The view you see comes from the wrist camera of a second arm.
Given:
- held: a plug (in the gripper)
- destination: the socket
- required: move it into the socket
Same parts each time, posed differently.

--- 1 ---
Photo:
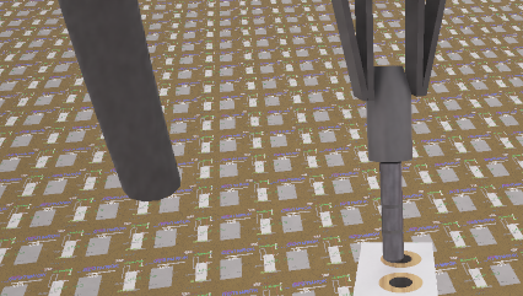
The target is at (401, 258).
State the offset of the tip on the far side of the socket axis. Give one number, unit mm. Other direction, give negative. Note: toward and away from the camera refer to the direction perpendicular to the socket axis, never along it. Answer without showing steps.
-5.7
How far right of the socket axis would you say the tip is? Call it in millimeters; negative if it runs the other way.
-2.3
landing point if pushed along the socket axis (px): (393, 266)
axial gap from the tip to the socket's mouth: 2.2 mm

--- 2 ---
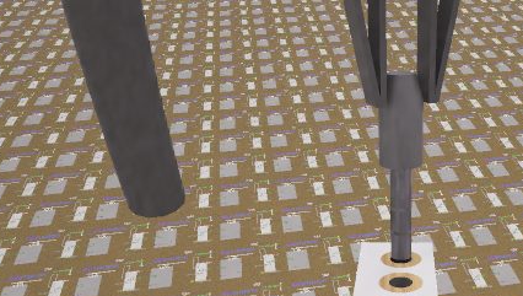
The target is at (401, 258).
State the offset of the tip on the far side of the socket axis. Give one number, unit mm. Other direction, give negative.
0.0
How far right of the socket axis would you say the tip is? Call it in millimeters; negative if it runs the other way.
0.0
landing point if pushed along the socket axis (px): (401, 258)
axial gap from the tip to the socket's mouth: 0.2 mm

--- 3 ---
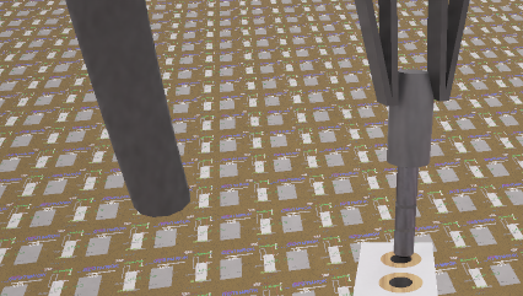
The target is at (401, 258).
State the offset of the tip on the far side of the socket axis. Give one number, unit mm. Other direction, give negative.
+2.0
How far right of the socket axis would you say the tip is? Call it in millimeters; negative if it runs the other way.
+0.7
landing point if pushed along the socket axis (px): (403, 256)
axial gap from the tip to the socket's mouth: 0.4 mm

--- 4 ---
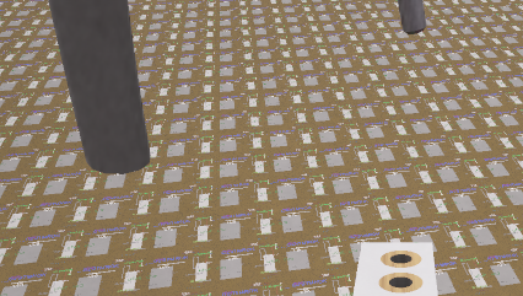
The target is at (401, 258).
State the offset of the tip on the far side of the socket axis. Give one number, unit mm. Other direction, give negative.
+1.5
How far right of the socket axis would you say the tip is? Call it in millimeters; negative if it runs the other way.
+3.8
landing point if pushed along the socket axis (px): (413, 256)
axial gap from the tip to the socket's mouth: 64.7 mm

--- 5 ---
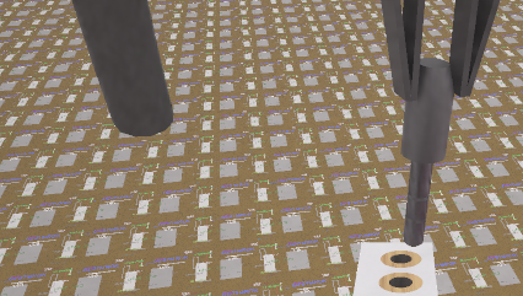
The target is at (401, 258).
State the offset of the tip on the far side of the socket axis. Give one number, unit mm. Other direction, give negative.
+1.5
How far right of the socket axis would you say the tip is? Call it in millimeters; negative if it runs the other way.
+3.7
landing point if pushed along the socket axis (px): (412, 256)
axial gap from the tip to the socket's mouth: 4.8 mm

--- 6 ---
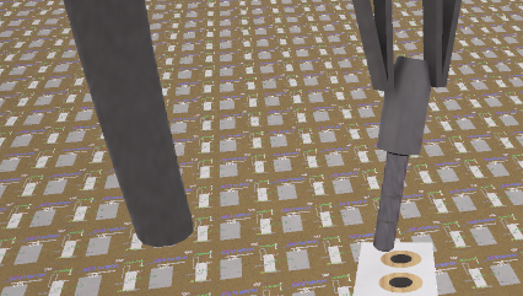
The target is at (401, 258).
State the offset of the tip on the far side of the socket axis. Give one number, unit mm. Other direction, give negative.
-2.8
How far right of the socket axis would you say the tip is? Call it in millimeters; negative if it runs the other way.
-5.5
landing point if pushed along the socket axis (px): (383, 262)
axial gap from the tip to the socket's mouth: 4.6 mm

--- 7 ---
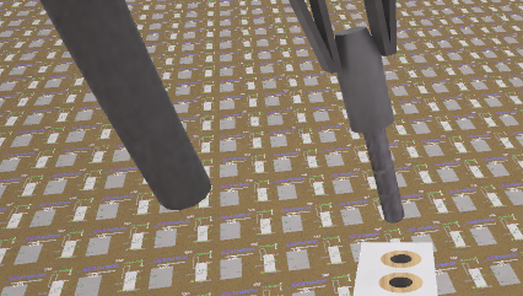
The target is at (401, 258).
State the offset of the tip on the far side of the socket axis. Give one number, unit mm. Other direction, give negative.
+2.5
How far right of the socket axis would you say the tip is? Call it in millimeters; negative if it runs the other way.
-1.7
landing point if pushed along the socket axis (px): (395, 255)
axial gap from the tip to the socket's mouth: 12.0 mm

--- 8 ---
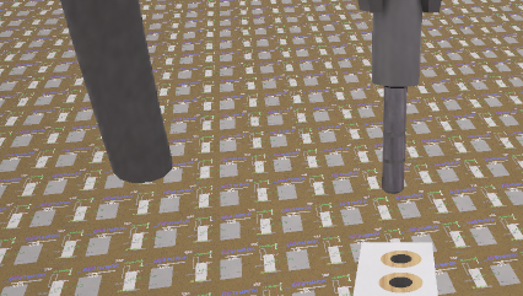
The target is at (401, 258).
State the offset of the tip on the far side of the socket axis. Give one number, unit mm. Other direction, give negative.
-2.3
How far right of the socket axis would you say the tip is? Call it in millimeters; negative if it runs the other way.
-2.4
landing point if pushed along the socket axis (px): (393, 262)
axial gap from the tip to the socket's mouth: 22.7 mm
